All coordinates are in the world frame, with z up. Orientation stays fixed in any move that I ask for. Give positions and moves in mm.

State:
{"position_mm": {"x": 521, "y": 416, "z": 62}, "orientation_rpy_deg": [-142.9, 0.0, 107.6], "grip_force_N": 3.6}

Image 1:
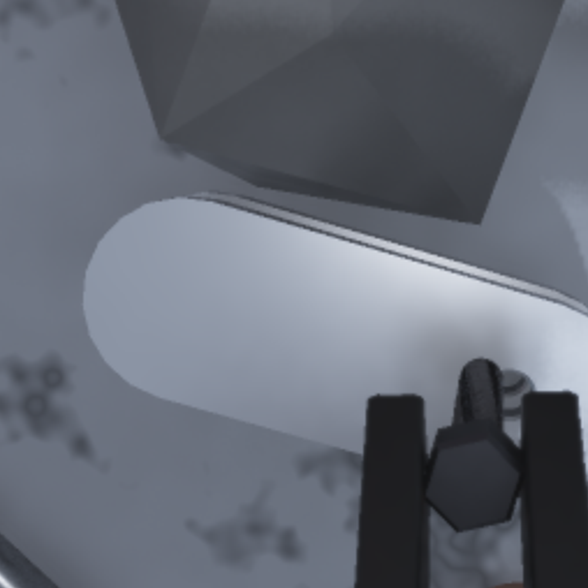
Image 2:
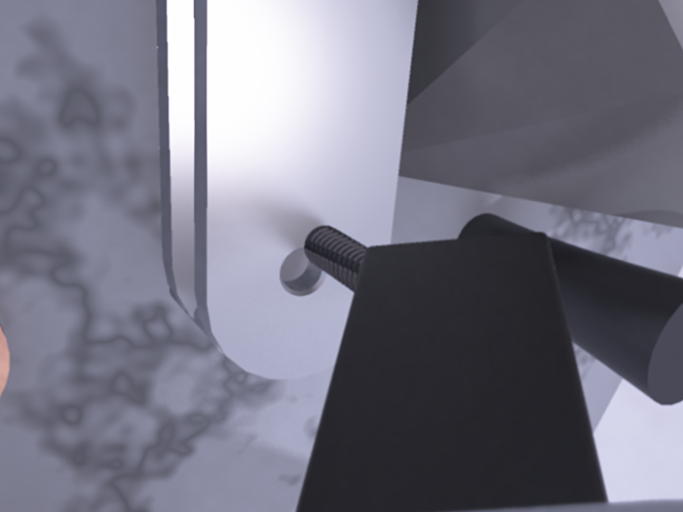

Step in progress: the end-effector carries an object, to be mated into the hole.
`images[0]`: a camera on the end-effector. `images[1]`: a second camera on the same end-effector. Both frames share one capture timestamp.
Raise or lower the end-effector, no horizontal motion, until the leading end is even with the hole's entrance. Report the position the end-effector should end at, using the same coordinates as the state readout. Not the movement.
{"x": 521, "y": 416, "z": 60}
